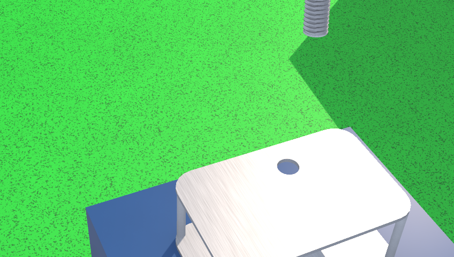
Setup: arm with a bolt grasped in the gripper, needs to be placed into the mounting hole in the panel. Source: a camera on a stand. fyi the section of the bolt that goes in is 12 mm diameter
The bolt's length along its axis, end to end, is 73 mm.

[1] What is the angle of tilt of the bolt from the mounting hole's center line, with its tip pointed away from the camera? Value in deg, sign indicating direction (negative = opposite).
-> -10.2
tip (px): [315, 32]
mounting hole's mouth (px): [288, 166]
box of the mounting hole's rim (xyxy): [277, 158, 299, 174]
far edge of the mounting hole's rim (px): [289, 158]
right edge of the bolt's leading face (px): [327, 33]
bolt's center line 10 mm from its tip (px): [316, 12]
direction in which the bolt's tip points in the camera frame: [0.00, 0.85, 0.52]
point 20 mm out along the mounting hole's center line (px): [292, 139]
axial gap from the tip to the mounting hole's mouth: 88.5 mm
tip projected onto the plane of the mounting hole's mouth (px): [293, 167]
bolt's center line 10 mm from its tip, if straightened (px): [318, 14]
